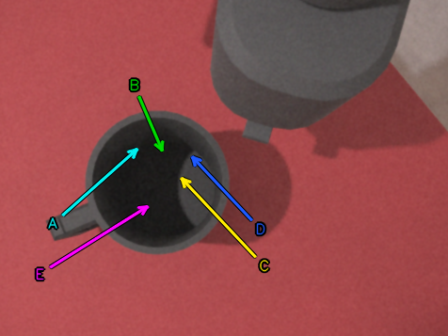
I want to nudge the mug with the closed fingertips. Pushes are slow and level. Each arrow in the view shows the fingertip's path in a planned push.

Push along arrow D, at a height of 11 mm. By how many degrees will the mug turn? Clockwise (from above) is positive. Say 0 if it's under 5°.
-34
